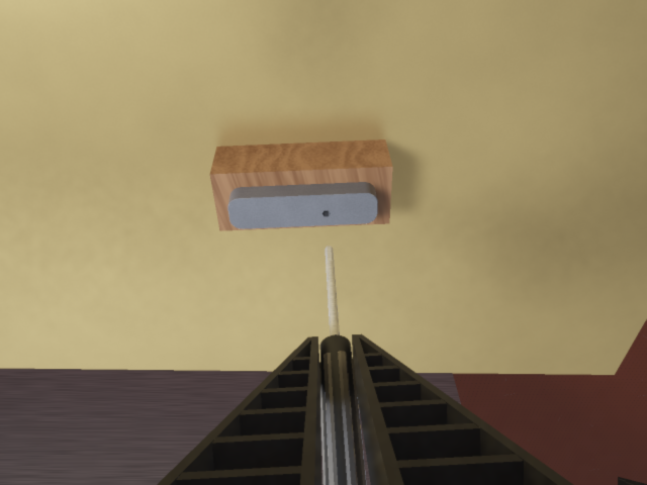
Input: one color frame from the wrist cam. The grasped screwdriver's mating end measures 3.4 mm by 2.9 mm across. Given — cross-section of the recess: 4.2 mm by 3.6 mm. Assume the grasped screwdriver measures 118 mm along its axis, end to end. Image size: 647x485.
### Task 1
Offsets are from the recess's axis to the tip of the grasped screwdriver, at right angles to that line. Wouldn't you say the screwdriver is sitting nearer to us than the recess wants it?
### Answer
Yes
